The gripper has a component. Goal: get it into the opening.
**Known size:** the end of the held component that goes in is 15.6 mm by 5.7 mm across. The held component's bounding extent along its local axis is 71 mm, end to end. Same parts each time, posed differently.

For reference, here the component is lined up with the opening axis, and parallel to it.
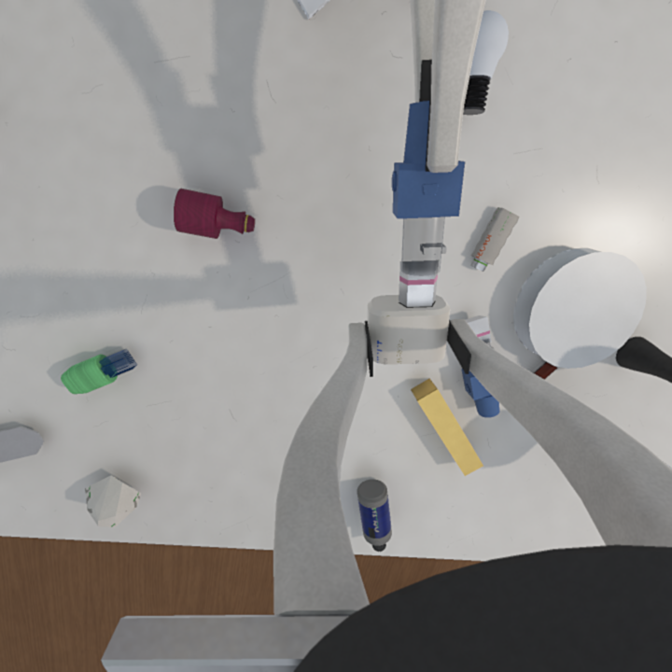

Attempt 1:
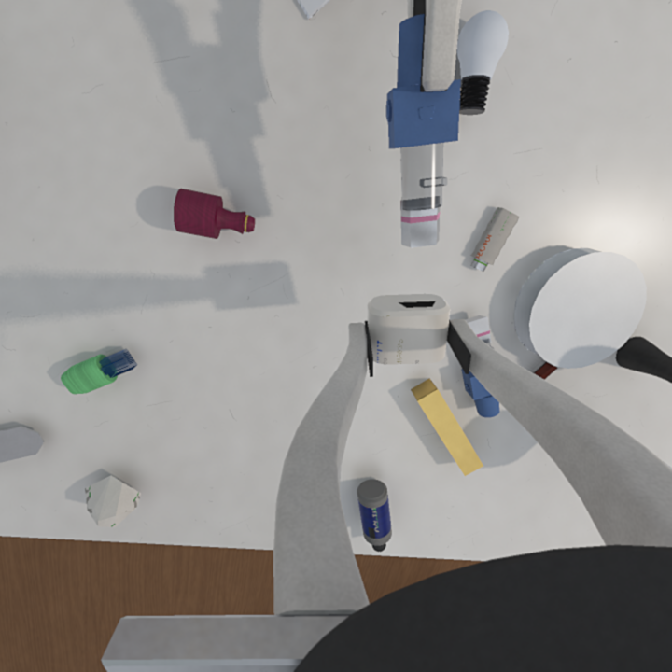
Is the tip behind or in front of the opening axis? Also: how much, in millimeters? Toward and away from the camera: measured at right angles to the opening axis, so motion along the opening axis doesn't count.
Behind, 8 mm
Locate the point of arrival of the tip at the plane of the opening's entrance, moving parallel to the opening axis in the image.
(418, 297)

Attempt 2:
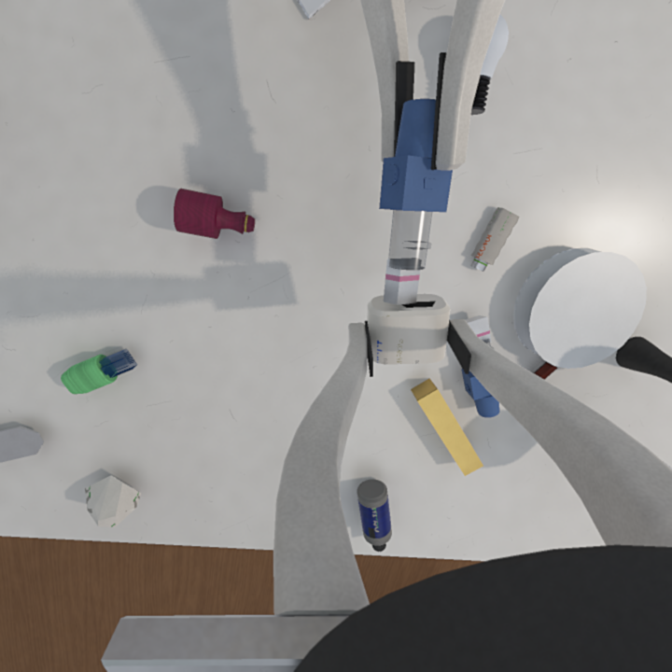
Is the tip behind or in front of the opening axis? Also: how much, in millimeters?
In front, 1 mm
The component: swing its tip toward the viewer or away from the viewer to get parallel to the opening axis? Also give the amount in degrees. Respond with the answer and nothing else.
Away, 8.3°
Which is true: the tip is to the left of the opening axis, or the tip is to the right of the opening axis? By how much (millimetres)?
Left, 7 mm
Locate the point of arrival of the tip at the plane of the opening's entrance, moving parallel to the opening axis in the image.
(402, 305)
